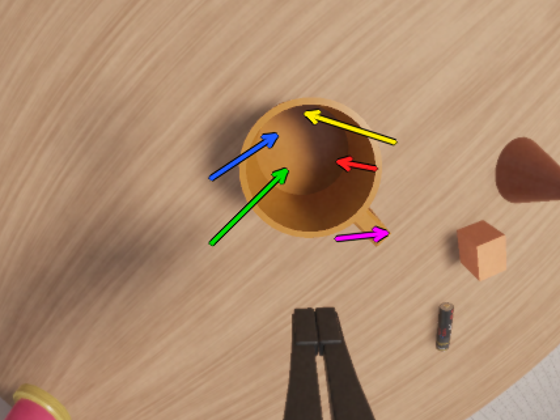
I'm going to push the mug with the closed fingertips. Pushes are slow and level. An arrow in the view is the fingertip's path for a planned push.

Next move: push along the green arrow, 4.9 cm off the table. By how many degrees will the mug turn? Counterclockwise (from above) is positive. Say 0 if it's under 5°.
-7
